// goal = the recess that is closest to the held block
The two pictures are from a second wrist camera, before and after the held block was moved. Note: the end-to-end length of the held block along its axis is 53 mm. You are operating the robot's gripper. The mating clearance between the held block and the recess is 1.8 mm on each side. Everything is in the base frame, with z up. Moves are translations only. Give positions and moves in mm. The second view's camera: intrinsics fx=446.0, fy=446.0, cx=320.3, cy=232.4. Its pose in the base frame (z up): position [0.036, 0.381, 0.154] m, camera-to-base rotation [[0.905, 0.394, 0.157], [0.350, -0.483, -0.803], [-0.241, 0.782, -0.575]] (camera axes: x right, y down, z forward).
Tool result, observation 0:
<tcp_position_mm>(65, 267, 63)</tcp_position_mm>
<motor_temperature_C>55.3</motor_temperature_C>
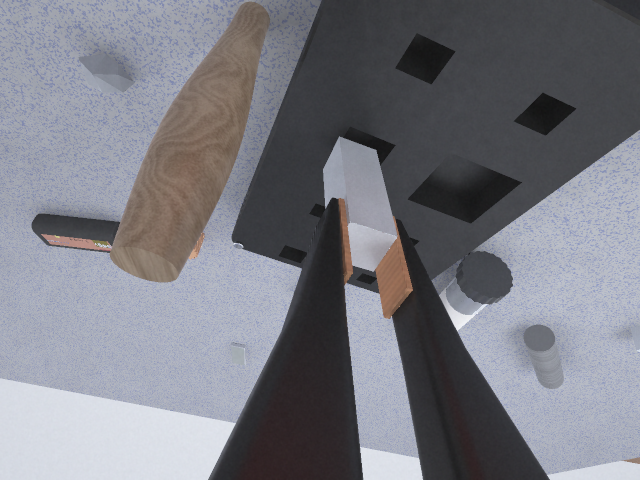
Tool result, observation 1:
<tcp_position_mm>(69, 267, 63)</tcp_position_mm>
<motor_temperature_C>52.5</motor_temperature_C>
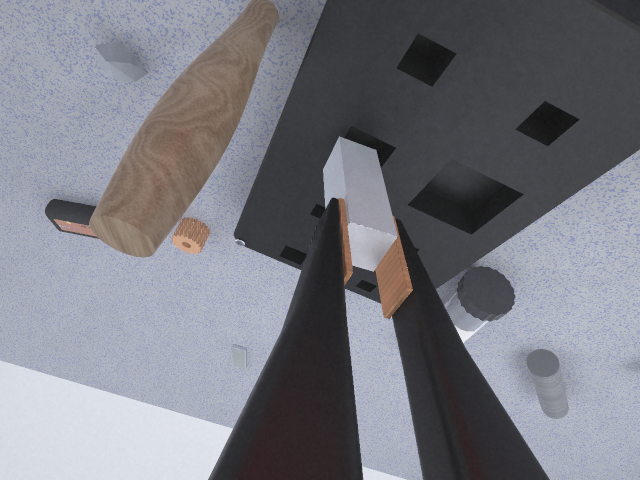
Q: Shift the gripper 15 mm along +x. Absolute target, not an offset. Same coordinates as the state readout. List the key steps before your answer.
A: Now at (69, 267, 63)
Move by (15, 0, 0)
x: 69 + 15 = 84
y: 267 + 0 = 267
z: 63 + 0 = 63
So: (84, 267, 63)
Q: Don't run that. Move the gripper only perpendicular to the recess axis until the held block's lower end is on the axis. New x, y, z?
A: (73, 269, 63)
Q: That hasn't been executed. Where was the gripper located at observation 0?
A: (65, 267, 63)
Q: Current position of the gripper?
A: (69, 267, 63)
